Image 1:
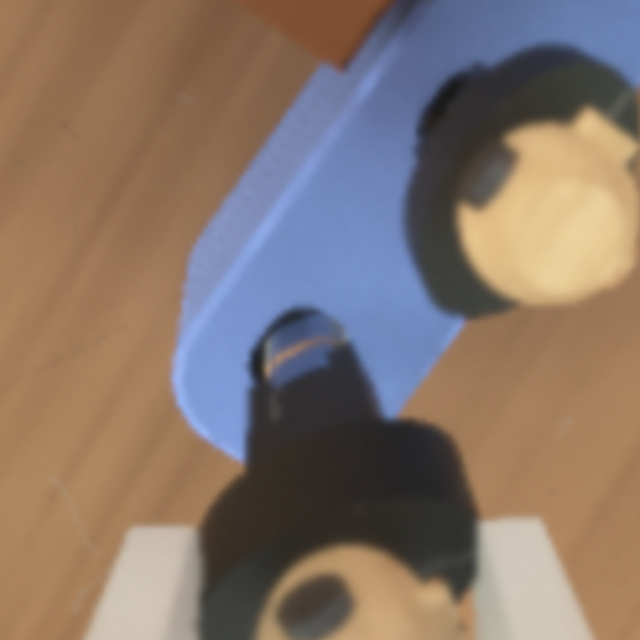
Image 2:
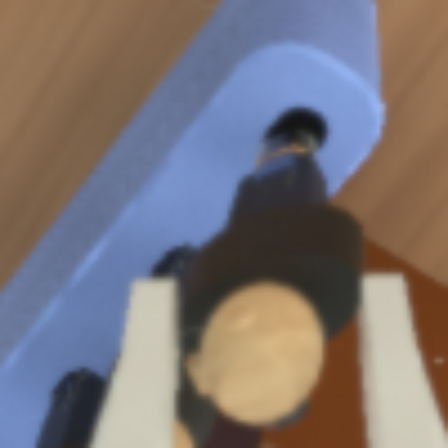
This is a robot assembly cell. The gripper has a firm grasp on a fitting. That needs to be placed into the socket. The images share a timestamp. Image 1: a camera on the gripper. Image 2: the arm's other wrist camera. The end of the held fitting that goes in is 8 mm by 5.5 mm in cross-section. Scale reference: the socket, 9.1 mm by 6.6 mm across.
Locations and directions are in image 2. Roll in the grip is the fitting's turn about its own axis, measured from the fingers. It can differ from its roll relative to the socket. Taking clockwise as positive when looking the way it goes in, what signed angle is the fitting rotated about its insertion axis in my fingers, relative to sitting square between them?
-24.6°
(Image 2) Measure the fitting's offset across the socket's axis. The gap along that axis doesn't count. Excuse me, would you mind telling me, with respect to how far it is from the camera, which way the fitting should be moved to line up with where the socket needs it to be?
Nearer the camera
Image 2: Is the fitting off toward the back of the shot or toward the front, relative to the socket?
Toward the back
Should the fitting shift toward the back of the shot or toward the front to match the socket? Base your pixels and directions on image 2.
Toward the front
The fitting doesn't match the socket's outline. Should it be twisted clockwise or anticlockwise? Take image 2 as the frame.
anticlockwise
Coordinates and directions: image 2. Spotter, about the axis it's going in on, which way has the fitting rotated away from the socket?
Clockwise
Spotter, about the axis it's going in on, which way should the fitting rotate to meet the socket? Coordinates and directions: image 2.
Counterclockwise
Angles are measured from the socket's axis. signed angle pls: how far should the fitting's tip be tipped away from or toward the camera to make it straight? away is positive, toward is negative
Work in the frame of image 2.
-6.1°
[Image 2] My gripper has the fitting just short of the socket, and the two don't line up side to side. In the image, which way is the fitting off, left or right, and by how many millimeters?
Left, 1 mm
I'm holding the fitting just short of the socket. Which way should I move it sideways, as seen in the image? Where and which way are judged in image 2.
Right.
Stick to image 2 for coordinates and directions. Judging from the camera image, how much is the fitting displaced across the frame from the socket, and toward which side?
1 mm toward the left
